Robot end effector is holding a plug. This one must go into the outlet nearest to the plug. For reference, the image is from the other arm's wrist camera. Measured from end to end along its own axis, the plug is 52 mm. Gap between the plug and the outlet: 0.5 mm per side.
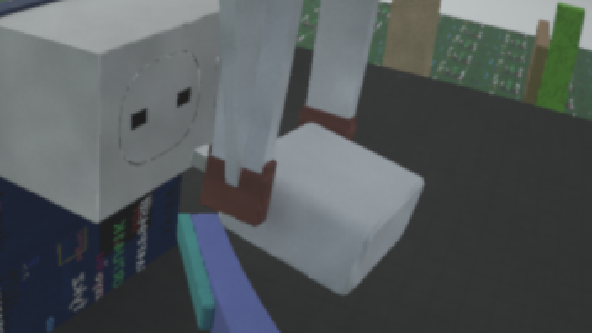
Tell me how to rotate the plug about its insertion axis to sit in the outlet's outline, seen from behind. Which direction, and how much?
Counterclockwise, 6 degrees

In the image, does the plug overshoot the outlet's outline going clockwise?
Yes.

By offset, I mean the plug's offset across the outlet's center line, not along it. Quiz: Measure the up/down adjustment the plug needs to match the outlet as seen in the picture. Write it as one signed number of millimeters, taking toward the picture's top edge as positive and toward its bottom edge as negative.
+4 mm

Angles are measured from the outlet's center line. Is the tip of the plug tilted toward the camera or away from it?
toward

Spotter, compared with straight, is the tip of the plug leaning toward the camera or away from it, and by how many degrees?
Toward the camera, 4°

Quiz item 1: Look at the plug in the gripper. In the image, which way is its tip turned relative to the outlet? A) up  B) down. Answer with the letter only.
A

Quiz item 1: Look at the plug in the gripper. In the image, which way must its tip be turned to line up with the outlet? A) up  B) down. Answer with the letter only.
B

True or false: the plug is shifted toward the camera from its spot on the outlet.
True
